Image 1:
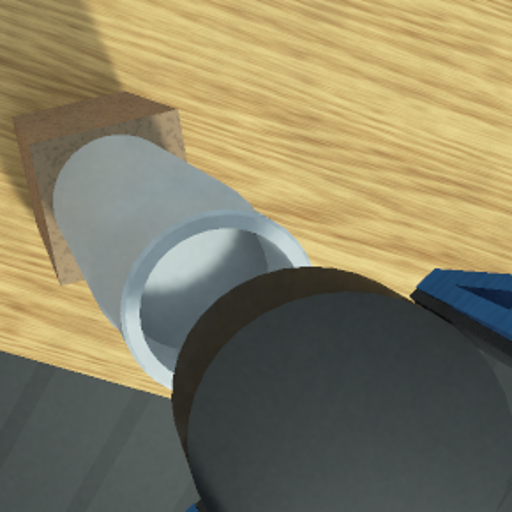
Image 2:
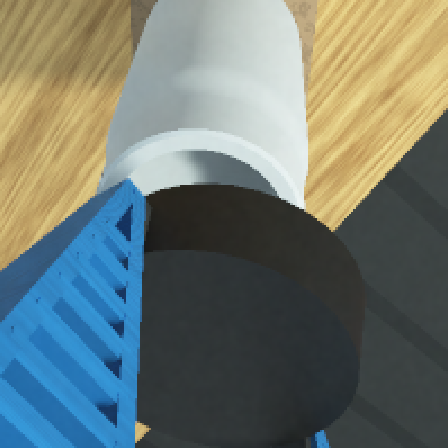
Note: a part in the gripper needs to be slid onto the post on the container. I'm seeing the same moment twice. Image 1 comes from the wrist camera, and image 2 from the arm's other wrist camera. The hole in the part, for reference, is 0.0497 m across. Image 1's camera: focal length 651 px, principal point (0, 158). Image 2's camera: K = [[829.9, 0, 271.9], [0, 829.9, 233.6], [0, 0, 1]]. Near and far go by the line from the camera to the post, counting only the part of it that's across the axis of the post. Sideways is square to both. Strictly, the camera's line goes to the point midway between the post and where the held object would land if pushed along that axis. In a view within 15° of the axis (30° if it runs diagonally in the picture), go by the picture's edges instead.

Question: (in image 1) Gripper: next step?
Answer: Tilt the part's tail end 2 deg right and 11 deg farther from the camera, pivoting on its leading end. Shift the part 9.1 mm closer to the camera. Then guide it straight on.
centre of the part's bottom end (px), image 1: (308, 398)
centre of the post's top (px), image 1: (221, 307)
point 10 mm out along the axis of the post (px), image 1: (238, 326)
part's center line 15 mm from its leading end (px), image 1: (340, 436)
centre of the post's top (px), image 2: (199, 226)
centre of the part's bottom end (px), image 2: (228, 291)
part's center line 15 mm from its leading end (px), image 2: (213, 349)
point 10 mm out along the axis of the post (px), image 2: (195, 252)
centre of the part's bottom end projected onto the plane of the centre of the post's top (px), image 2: (234, 210)
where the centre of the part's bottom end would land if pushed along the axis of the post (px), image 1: (245, 332)

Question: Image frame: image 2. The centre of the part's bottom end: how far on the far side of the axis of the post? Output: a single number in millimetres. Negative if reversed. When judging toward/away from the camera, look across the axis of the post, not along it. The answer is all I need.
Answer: -5.2

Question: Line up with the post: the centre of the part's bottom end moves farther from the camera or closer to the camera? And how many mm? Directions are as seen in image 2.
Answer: farther, 5.2 mm

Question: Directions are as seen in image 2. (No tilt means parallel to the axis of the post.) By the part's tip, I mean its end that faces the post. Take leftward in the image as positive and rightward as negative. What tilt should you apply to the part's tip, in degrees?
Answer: 8°
